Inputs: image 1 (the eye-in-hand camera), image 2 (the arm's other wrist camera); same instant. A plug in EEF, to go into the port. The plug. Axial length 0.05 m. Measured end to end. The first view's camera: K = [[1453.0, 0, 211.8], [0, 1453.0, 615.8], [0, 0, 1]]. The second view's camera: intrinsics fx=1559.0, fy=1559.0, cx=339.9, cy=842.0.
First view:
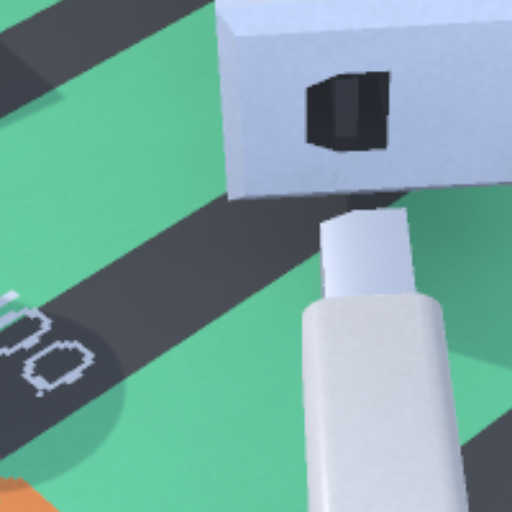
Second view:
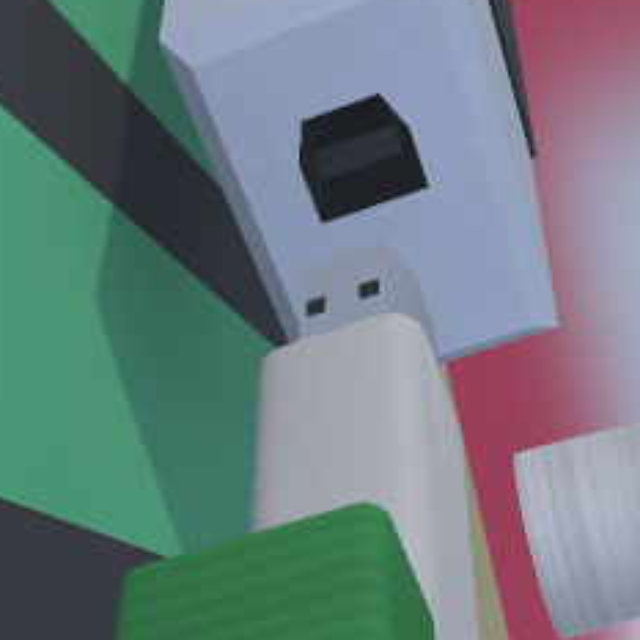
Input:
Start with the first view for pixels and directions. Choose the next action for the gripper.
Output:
It's lined up and straight, so guide it straight in.
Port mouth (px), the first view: (347, 113)
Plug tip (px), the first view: (361, 245)
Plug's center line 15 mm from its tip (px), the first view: (372, 365)
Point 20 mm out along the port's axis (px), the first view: (361, 250)
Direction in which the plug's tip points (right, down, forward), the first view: [0.00, -0.81, 0.59]
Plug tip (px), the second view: (360, 299)
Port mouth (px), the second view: (357, 157)
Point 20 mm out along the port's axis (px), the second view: (360, 304)
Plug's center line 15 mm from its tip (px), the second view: (362, 432)
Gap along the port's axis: 19.3 mm
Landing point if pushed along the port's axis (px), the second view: (358, 159)
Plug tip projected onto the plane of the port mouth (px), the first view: (348, 113)
